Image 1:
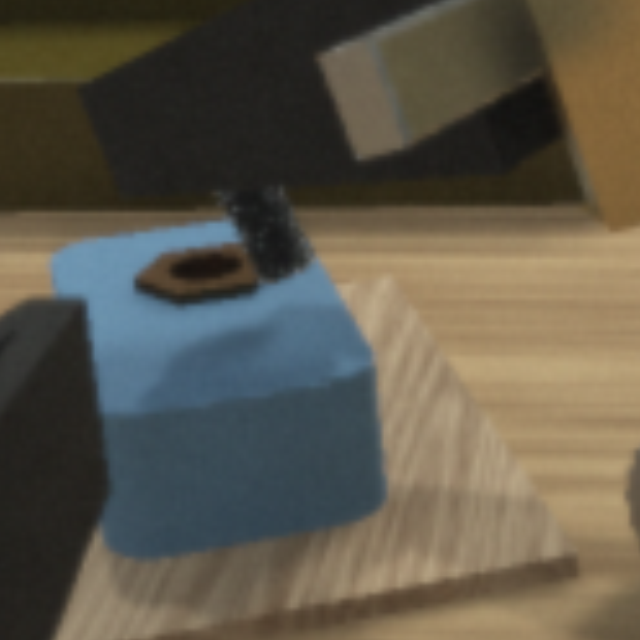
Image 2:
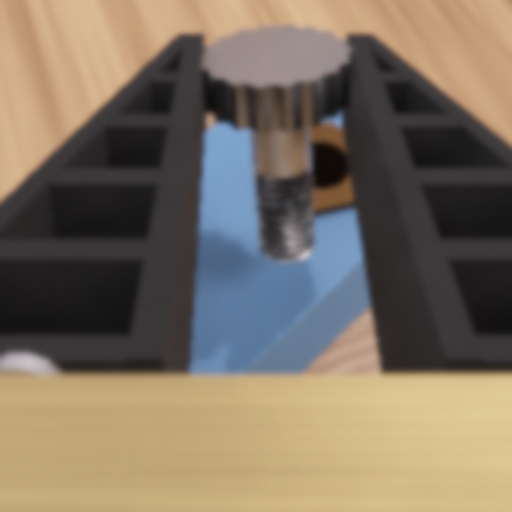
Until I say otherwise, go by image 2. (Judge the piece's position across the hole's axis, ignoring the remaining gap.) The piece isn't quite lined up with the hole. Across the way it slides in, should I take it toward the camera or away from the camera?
away
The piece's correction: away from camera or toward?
Away from the camera.
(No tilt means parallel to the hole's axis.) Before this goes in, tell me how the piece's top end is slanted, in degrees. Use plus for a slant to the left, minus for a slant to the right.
+6°
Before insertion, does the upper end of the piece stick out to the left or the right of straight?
left
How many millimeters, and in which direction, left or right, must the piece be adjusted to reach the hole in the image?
3.9 mm, right
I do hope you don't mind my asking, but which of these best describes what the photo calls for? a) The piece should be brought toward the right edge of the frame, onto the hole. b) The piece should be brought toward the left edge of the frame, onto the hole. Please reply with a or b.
a
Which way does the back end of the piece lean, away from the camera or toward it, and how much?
Away from the camera, 21 degrees.
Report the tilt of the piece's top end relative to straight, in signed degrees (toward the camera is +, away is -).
-21°
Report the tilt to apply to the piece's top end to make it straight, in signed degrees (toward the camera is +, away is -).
+21°
